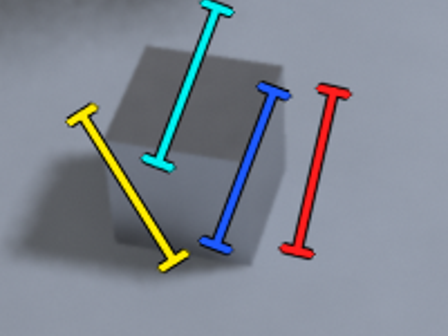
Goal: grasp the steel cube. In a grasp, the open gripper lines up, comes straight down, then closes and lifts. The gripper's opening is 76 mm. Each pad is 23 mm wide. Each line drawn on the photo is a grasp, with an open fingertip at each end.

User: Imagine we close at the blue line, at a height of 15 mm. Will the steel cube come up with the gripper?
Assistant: Yes.
